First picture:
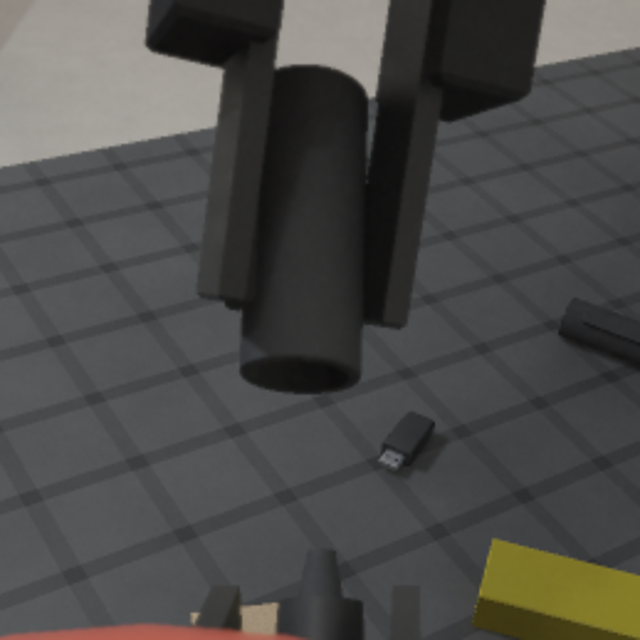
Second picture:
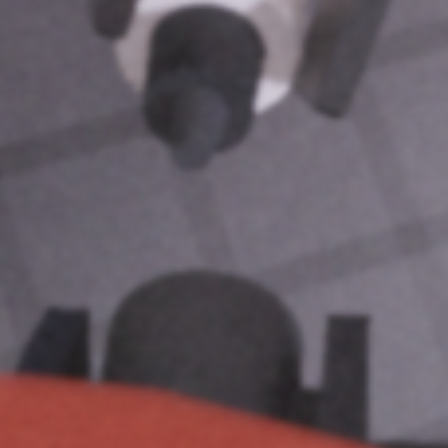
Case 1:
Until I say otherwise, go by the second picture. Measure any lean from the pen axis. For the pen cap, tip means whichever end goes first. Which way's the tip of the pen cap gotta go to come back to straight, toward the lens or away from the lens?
Toward
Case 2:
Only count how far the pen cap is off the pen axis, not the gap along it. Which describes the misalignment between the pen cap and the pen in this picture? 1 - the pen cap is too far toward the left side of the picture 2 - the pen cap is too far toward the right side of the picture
2
